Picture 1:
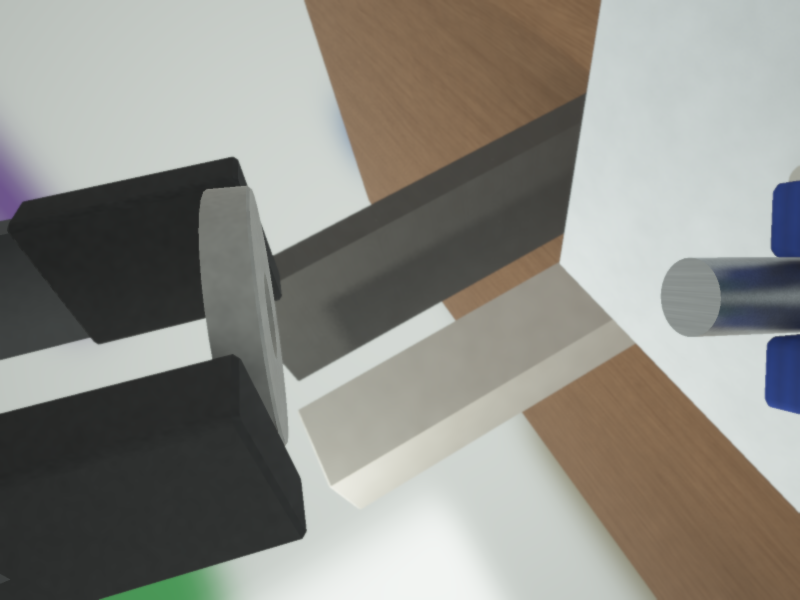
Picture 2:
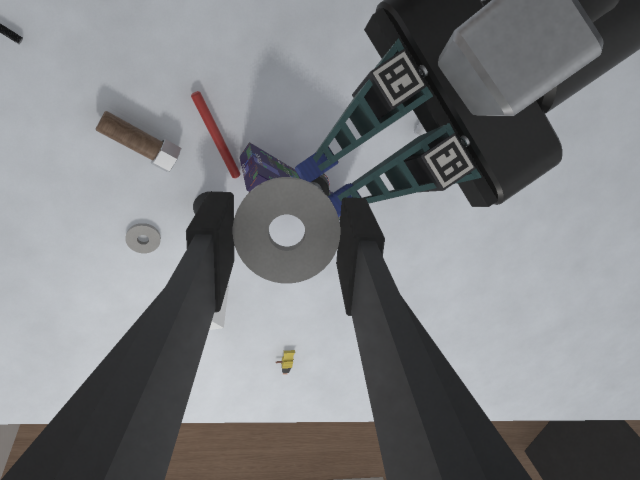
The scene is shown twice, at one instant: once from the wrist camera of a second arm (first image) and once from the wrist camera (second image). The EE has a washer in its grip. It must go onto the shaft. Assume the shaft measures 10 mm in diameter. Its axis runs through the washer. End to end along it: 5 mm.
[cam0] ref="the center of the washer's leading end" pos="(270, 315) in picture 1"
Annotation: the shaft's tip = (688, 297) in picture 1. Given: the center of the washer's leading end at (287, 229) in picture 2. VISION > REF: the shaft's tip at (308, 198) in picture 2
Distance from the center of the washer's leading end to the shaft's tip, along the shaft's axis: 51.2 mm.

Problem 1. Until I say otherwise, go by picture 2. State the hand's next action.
Tilt the washer's tail end 5 deg left and 5 deg up in the image, pivoting on its leading end. Move the washer 4.1 mm right and 4.4 mm up in the image. Then push it straight on.
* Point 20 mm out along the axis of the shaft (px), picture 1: (539, 301)
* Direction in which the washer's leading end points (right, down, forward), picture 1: [0.97, -0.14, 0.20]
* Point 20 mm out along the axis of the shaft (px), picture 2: (306, 203)
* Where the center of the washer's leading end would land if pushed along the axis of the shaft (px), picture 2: (298, 209)
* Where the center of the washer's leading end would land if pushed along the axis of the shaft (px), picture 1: (655, 305)
